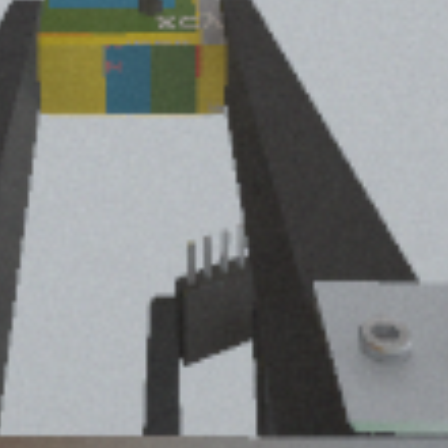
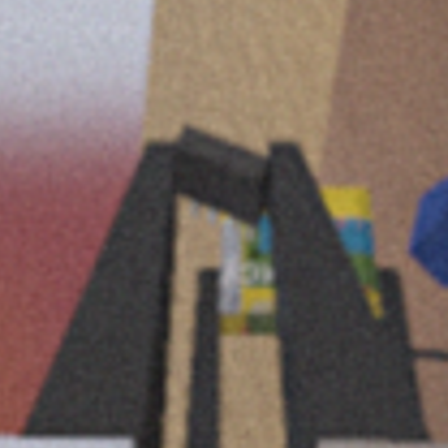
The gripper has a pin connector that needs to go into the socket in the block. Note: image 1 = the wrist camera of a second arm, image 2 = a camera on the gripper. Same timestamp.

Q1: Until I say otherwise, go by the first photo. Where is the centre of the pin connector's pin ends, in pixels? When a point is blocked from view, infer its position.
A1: (217, 234)
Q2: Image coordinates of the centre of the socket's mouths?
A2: (150, 85)
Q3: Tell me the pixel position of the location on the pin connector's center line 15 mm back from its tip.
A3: (215, 296)
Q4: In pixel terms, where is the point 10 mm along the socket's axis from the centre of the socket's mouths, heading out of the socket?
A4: (150, 131)
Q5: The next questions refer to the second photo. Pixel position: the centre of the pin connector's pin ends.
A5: (222, 225)
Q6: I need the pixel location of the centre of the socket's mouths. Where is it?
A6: (282, 252)
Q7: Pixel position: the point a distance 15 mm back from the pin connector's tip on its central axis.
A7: (222, 186)
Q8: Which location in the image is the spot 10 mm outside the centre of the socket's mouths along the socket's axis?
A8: (284, 231)
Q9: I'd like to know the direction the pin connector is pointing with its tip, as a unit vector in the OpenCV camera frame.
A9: [0.04, 0.61, 0.79]
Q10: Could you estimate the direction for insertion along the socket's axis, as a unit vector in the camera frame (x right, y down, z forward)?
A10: [0.04, 0.61, 0.79]
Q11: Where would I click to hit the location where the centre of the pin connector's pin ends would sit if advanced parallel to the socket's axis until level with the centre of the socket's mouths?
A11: (223, 286)
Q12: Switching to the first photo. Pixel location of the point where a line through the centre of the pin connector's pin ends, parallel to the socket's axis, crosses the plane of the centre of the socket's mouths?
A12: (220, 110)
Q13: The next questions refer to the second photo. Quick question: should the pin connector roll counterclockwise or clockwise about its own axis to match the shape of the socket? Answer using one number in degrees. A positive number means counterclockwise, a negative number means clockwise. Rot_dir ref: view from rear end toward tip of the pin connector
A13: 24
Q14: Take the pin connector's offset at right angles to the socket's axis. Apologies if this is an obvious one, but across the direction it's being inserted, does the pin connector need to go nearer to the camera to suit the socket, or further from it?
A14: further
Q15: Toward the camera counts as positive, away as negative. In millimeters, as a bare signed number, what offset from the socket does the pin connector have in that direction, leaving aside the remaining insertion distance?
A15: 7.7
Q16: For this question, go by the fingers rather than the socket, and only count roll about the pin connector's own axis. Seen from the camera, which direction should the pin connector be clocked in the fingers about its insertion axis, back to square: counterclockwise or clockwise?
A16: counterclockwise
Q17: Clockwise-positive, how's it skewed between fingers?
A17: +24°
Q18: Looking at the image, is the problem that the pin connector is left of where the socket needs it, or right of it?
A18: It's left of it.
